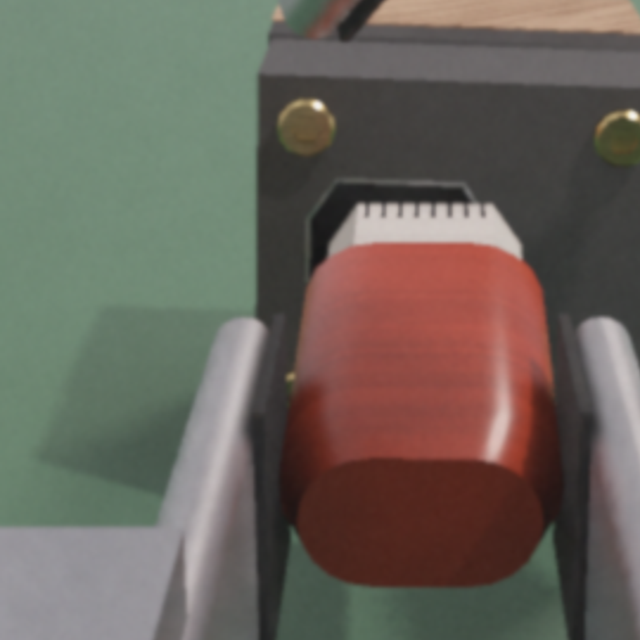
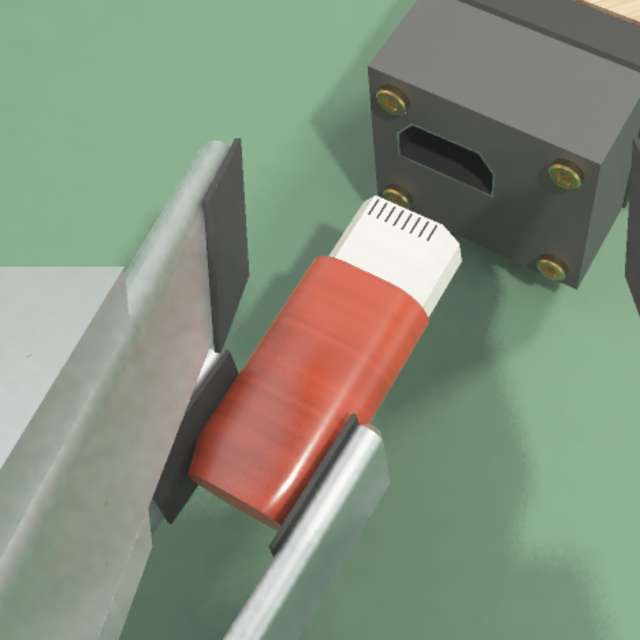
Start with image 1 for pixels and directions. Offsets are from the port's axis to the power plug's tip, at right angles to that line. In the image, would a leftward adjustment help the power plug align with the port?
Yes

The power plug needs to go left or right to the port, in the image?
Left

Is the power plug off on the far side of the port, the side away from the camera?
No

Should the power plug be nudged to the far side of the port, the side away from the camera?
Yes

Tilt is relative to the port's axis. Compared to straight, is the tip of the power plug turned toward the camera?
Yes

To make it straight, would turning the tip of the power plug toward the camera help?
No

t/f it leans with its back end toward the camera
false

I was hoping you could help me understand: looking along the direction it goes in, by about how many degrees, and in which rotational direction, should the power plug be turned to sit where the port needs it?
2° clockwise

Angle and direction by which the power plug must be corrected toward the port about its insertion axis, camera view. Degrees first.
2° clockwise
